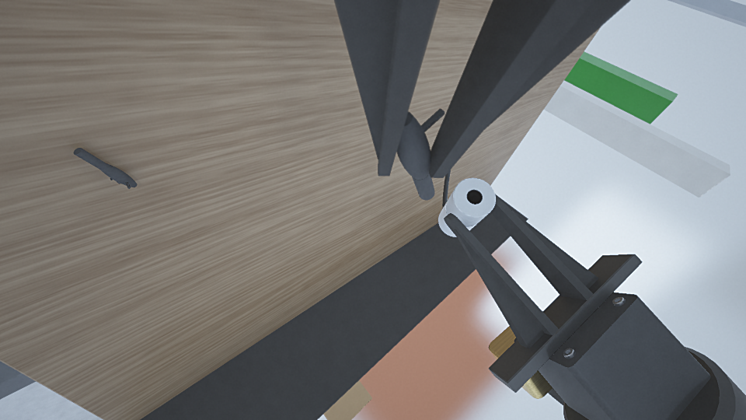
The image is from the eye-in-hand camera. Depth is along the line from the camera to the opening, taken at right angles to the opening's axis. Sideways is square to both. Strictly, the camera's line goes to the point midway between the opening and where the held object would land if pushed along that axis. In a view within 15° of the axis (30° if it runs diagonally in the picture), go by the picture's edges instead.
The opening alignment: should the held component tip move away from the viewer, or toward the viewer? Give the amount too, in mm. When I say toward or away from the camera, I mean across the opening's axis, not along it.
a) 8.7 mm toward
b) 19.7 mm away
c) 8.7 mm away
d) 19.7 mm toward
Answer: b
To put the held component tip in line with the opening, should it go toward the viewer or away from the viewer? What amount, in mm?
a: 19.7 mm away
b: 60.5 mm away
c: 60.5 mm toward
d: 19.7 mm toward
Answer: a
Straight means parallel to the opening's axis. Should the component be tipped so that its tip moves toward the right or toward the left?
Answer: Its tip should move toward the left.
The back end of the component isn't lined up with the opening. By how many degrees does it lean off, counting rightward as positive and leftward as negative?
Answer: -12.4°
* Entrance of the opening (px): (474, 196)
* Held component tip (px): (426, 192)
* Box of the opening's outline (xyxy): [467, 190, 482, 203]
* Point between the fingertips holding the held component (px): (408, 167)
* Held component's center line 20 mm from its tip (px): (420, 172)
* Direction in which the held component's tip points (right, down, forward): [0.28, 0.32, 0.91]
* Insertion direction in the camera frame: [0.04, 0.30, 0.95]
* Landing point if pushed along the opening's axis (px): (420, 209)
